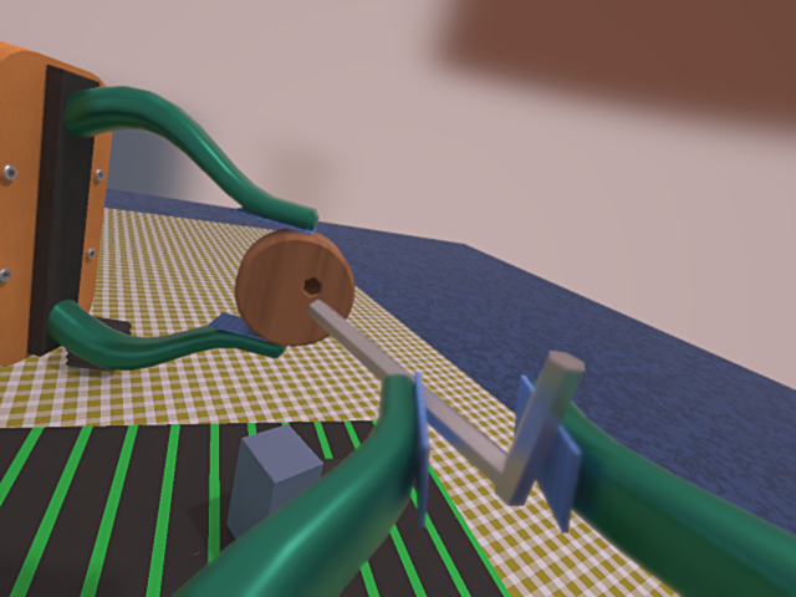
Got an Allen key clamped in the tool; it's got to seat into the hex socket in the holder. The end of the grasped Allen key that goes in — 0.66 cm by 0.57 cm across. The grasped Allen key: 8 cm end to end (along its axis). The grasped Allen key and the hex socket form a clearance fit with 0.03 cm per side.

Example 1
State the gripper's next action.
Swing the Allen key's back end 20.6° left and 14.5° closer to the camera, pivoting on its tip. Roll it 6.6° clockwise, as seen from its back end. Shift the Allen key 0.8 mm right and 1.8 mm farther from the camera. Then guide it straight in.
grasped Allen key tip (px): (316, 308)
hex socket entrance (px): (312, 287)
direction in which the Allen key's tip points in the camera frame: [-0.62, -0.41, 0.67]
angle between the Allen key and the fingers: 42.2°
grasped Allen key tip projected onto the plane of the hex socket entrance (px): (309, 283)
